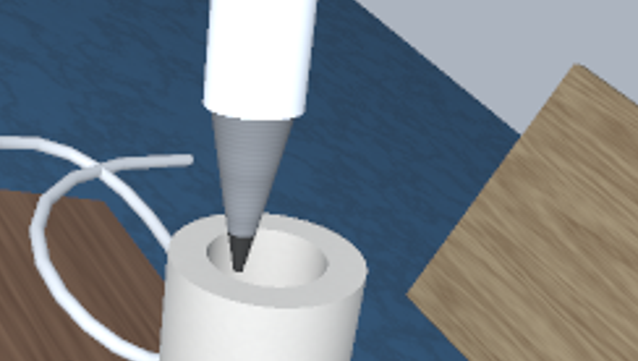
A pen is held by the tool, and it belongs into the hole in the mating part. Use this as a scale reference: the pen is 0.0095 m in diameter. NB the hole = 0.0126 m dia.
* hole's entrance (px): (267, 256)
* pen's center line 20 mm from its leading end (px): (256, 73)
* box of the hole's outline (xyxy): [206, 228, 327, 287]

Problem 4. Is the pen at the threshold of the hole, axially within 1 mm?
yes
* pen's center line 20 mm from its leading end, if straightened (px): (261, 79)
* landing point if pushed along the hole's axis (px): (237, 272)

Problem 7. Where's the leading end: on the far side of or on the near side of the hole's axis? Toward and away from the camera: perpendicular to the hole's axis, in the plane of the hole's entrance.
near side

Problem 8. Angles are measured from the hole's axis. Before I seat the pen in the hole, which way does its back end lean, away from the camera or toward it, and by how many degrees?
Away from the camera, by 5.3 degrees.

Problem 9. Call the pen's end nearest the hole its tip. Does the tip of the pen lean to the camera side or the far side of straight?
It leans to the camera side, by 5.3°.
